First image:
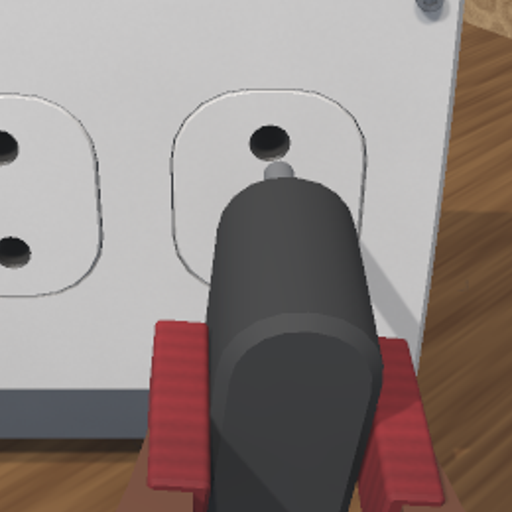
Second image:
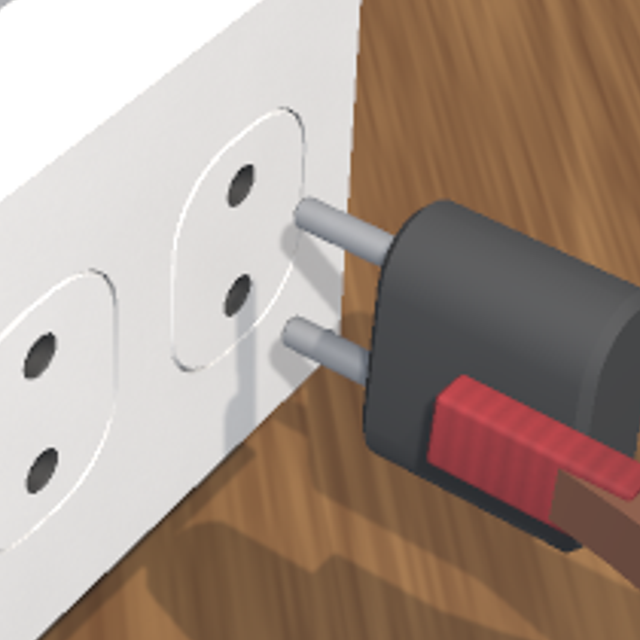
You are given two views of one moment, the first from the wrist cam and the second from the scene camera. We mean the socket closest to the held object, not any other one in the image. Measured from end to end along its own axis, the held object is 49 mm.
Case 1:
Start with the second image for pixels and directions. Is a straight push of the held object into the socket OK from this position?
Not yet. Turn the held object 6° counterclockwise, as seen from its back end. Then slide it straight in.
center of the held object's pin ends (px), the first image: x=269, y=230
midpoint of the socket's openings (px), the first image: x=268, y=198
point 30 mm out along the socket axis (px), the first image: x=281, y=314
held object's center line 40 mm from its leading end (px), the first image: x=282, y=406
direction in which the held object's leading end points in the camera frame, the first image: [0.04, -0.59, 0.81]
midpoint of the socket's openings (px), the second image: x=239, y=241
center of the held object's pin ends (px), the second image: x=295, y=270
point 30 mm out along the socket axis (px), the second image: x=428, y=334
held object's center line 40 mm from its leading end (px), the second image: x=554, y=397
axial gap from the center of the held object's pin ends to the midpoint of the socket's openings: 9.3 mm
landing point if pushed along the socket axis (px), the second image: x=237, y=242
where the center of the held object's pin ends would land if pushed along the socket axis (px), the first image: x=266, y=197

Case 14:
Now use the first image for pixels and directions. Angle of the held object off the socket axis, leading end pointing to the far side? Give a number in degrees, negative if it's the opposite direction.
1
